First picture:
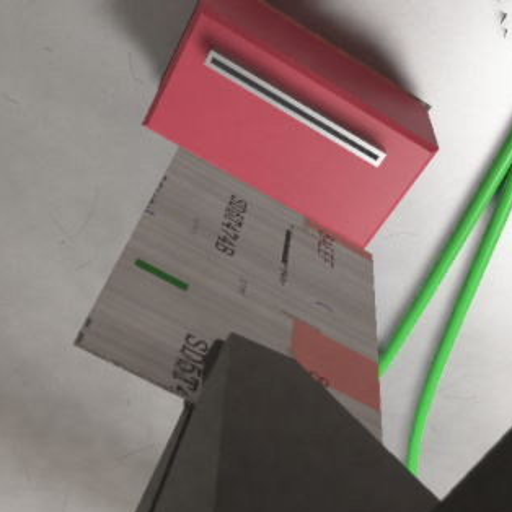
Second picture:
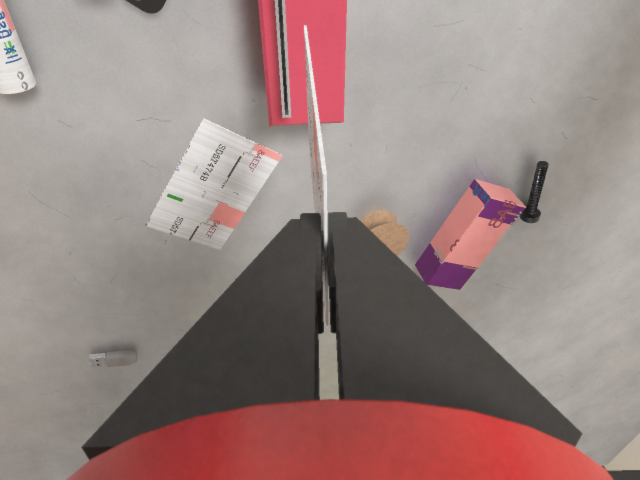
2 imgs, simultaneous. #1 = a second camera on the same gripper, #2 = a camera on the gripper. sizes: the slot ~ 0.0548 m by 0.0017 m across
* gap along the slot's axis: 44.5 mm
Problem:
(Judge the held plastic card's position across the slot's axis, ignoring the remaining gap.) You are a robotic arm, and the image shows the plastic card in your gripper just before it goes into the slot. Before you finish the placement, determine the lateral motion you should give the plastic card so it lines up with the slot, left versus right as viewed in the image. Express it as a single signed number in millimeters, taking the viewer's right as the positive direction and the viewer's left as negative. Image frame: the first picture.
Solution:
+2.6 mm
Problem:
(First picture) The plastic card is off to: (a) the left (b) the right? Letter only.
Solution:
a
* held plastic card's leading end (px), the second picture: (308, 98)
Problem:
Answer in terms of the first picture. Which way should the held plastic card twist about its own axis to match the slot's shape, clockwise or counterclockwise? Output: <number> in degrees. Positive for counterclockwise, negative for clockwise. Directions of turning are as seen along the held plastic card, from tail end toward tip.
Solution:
-1
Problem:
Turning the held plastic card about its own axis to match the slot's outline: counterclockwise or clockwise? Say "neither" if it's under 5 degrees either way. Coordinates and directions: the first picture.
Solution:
neither
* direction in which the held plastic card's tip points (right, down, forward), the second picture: [-0.07, -0.69, 0.72]
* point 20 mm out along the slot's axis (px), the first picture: (294, 135)
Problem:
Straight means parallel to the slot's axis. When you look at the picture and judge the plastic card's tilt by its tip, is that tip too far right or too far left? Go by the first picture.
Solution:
The tip is too far right.
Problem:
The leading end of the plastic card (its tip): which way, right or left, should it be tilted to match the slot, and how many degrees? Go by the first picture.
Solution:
Left, 2°
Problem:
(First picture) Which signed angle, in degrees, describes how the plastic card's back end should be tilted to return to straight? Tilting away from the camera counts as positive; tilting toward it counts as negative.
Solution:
+2°
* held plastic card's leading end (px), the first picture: (277, 202)
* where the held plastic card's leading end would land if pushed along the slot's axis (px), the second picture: (301, 56)
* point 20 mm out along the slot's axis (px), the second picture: (284, 76)
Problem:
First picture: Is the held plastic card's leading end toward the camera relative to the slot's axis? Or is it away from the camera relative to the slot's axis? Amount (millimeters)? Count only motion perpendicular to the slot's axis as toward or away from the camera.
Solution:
away, 7.9 mm
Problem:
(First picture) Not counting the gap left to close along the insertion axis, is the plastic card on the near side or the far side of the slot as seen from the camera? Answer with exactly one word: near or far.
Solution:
far
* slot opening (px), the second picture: (283, 59)
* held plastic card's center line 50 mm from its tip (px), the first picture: (257, 305)
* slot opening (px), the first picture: (297, 110)
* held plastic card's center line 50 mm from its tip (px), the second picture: (316, 176)
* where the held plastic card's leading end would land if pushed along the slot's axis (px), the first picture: (285, 137)
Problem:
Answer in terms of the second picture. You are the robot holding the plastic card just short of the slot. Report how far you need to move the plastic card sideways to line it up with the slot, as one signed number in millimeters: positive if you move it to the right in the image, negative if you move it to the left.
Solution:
-8.3 mm
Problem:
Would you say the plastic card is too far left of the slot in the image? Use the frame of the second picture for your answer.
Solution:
No
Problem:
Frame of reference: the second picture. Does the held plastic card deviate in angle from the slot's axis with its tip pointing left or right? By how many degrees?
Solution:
right, 1 degree
